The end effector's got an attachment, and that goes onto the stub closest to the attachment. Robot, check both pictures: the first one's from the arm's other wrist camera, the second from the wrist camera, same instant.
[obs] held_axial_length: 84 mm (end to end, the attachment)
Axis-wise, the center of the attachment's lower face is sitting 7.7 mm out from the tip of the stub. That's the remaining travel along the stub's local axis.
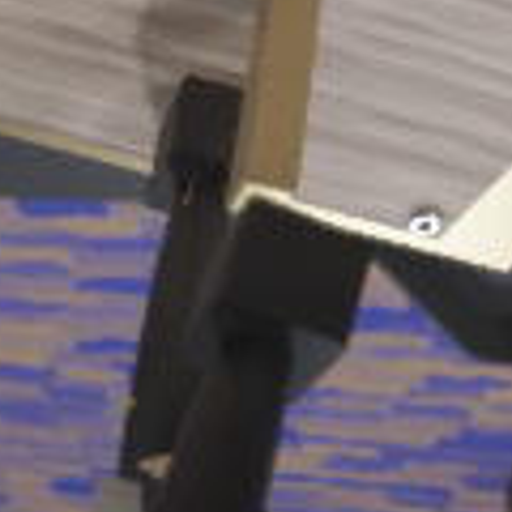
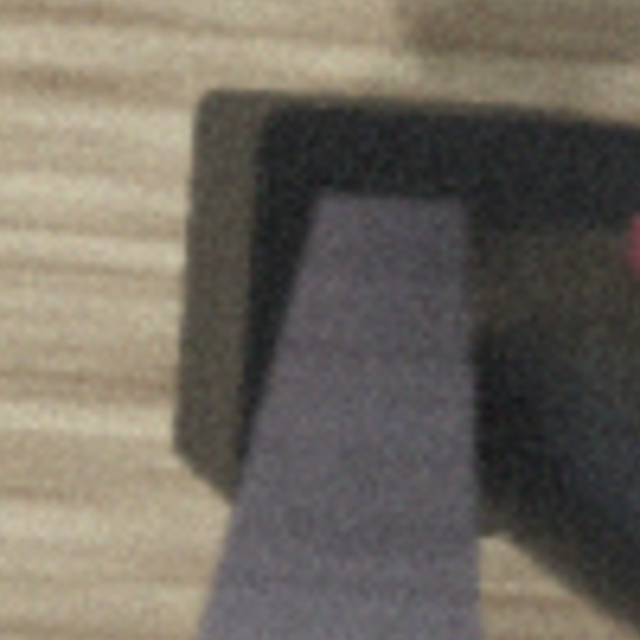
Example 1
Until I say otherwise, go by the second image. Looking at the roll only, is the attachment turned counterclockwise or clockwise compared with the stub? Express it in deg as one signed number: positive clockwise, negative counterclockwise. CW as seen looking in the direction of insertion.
-1
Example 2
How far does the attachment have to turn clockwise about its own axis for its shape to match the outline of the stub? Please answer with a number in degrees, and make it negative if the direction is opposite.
1
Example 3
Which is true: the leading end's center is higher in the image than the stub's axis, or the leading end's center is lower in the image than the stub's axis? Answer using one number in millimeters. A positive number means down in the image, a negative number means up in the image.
2.3
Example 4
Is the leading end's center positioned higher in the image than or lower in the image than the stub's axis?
lower
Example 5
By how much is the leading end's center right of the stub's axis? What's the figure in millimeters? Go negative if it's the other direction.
-3.4
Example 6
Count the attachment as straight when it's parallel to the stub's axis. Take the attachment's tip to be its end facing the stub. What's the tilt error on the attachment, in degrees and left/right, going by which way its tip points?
9° left
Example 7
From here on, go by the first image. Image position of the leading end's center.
(288, 252)
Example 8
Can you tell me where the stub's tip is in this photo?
(260, 202)
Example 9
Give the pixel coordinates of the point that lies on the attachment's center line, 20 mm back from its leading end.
(243, 397)
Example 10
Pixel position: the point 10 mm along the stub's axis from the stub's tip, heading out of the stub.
(251, 273)
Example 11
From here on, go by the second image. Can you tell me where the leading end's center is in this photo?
(369, 286)
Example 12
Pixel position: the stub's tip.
(441, 216)
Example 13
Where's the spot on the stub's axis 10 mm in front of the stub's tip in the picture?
(462, 232)
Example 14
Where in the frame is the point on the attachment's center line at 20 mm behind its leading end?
(492, 344)
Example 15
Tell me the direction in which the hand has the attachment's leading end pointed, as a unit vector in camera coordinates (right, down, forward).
[-0.12, -0.10, 0.99]
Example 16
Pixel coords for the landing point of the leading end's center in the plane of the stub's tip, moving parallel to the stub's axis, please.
(358, 271)
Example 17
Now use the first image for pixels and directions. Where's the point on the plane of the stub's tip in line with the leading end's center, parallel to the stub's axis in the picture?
(295, 196)
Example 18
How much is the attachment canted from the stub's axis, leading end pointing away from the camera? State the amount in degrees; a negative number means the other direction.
3
